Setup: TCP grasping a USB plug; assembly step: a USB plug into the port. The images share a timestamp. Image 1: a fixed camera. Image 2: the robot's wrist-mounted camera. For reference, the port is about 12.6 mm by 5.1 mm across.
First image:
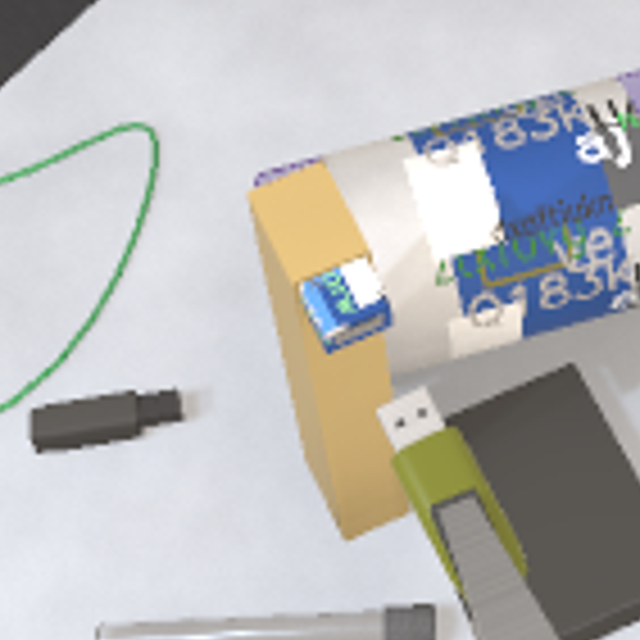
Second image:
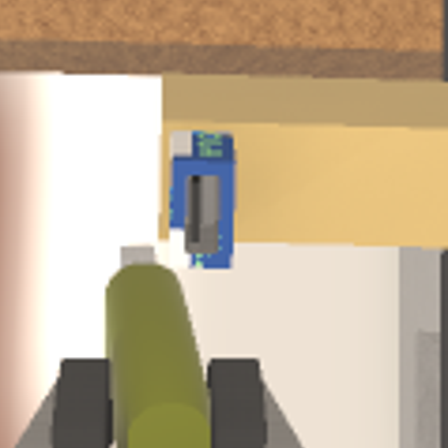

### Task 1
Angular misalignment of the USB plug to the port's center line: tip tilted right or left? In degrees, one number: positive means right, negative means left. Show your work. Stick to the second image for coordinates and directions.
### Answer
Tip at x=136, y=286
30 mm back along its center line: x=155, y=389
If it were straight, that would be at x=131, y=394
The difference has a component of 23.5 px right
At about 8.82 px/mm, that's 23.5 / 8.82 = 2.7 mm
Its back end leans asin(2.7 / 30) = 5° that way, so its tip points left
Answer: -5
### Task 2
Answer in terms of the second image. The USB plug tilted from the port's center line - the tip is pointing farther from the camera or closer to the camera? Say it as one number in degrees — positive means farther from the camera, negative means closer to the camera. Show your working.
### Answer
If it were straight, the USB plug would be seen about 24° from end-on
It's seen about 23° from end-on
Its back end leans 24 - 23 = 1° closer to the camera, so its tip points farther from the camera
Answer: 1
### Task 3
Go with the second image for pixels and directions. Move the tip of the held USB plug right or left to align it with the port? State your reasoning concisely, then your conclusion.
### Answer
Tip at x=136, y=286, port at x=202, y=214
Gap along the axis ≈ 26.3 mm
Pushed straight in, it lands at x=140, y=216
Its miss has a component of 62.4 px left
Scale that way ≈ 6.64 px/mm
Offset = 62.4 / 6.64 = 9.4 mm
Answer: right
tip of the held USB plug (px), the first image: x=400, y=400
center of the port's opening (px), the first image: x=358, y=329
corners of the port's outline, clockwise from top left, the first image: x=333, y=334, x=382, y=313, x=384, y=324, x=335, y=345
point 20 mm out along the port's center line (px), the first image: x=394, y=398
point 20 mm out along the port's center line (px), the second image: x=206, y=267
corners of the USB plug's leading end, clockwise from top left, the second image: x=119, y=245, x=153, y=243, x=153, y=328, x=120, y=329
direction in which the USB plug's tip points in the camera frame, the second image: [-0.09, -0.17, 0.98]
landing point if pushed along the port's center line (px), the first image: x=353, y=309
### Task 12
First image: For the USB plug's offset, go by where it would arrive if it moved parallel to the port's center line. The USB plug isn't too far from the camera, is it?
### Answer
No, it isn't.
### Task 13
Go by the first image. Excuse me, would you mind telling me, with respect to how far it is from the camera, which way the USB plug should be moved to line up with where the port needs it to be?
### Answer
Farther from the camera
